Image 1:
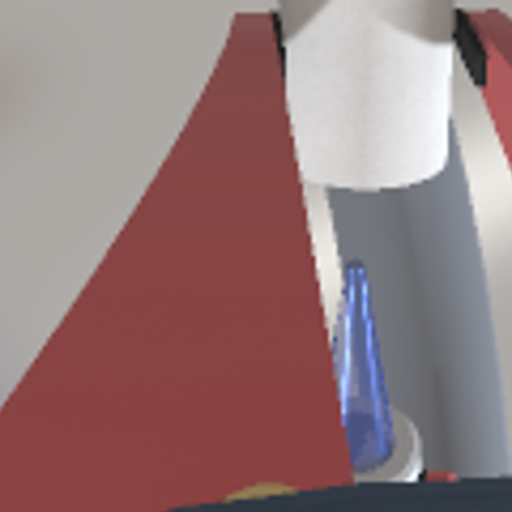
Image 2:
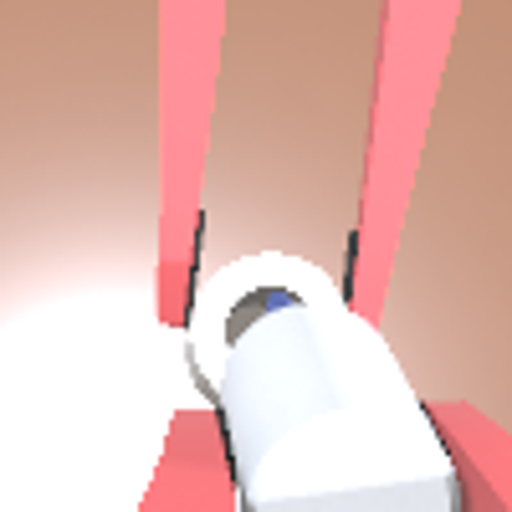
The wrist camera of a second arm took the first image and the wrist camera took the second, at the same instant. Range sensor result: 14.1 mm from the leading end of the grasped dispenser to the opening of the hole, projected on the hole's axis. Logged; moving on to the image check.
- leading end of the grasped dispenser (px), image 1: [355, 265]
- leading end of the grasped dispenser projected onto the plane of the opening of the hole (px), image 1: [359, 165]
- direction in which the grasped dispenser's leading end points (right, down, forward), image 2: [-0.02, -0.18, 0.98]
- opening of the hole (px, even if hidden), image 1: [362, 154]
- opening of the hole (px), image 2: [271, 332]
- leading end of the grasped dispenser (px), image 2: [277, 299]
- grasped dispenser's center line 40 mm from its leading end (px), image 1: [354, 451]
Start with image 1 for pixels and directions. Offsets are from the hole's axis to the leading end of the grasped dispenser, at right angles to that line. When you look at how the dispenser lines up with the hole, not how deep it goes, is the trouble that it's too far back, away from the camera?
No
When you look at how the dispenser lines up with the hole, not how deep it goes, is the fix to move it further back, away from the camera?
Yes
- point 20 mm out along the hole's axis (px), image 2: [281, 323]
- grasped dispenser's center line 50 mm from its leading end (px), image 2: [320, 422]
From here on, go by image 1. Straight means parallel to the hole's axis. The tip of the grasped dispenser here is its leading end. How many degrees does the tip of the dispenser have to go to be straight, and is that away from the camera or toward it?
19°, away from the camera
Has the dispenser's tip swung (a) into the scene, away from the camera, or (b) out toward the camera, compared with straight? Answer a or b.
b
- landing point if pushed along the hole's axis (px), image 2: [269, 307]
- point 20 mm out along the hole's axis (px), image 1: [356, 292]
